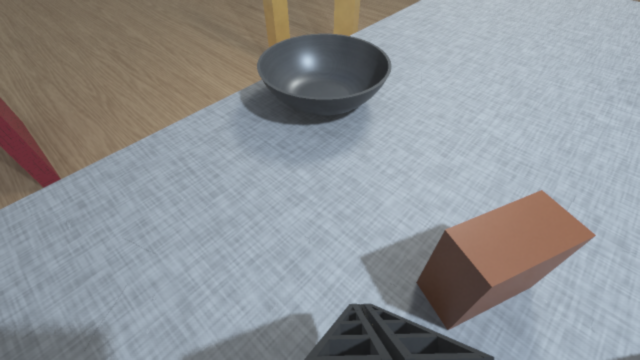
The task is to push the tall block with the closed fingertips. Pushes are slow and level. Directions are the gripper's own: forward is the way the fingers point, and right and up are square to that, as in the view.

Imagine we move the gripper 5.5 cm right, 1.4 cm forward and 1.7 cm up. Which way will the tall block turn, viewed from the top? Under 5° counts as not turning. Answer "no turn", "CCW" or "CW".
no turn

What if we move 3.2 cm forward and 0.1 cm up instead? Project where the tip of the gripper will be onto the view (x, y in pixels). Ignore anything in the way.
(352, 292)

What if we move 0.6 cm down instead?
(360, 330)

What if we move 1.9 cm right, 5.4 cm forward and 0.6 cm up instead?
(378, 272)

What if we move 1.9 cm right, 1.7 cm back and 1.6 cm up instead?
(410, 292)
